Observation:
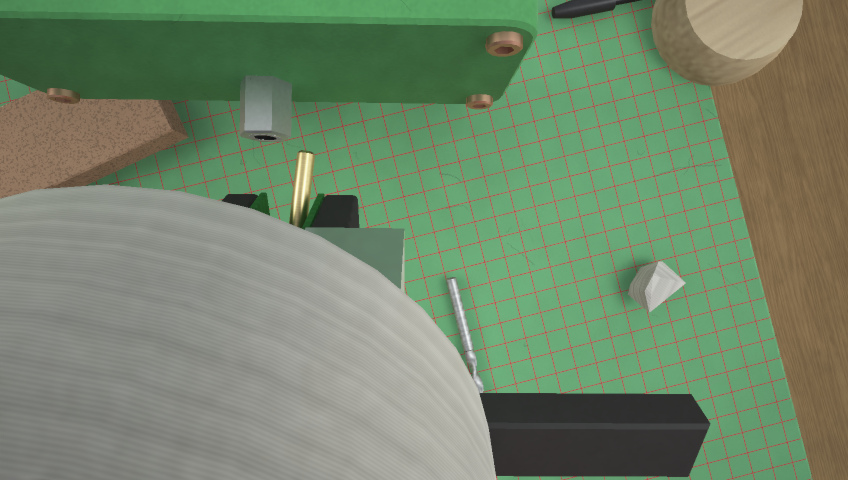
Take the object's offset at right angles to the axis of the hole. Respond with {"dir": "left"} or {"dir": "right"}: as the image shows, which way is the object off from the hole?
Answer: {"dir": "right"}
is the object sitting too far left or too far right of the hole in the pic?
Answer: too far right
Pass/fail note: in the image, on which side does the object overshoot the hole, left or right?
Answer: Right
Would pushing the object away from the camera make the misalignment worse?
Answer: Yes
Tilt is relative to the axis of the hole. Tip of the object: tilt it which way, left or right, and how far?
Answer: 6° to the left
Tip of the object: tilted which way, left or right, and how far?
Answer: 6° to the right
